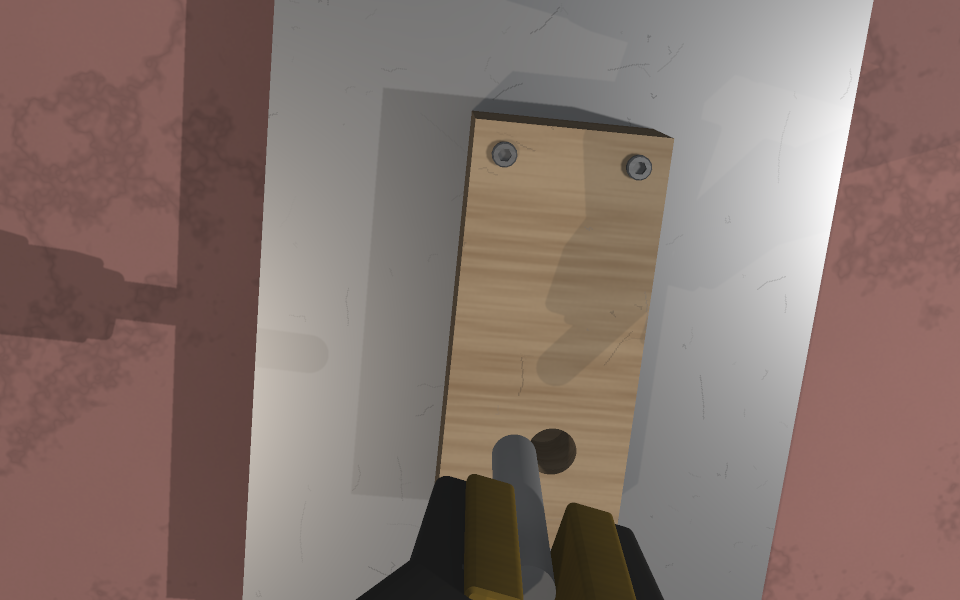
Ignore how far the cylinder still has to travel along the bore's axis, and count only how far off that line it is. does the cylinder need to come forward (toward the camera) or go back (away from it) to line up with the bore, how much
back, 10 mm
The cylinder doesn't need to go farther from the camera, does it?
Yes, it does.
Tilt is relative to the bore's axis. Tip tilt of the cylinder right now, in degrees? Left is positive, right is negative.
-2°
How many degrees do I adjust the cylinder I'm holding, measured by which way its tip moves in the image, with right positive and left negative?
-2°
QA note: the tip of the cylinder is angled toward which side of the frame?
Right
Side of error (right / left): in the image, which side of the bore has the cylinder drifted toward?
Left
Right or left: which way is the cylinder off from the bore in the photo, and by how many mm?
Left, 6 mm
